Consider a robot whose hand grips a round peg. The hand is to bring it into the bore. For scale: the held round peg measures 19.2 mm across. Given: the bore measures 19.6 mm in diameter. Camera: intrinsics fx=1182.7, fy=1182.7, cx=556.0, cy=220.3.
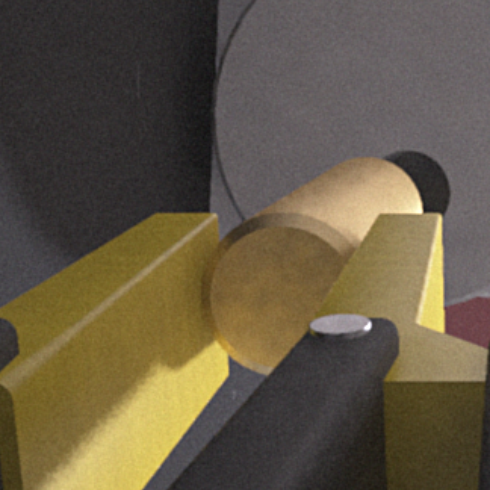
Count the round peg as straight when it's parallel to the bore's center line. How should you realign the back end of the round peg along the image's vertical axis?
Tilt it up
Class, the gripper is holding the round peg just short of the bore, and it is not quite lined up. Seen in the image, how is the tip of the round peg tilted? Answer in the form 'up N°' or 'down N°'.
up 3.7°
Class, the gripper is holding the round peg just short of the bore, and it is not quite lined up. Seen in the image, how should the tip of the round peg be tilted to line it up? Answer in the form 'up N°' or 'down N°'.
down 3.7°
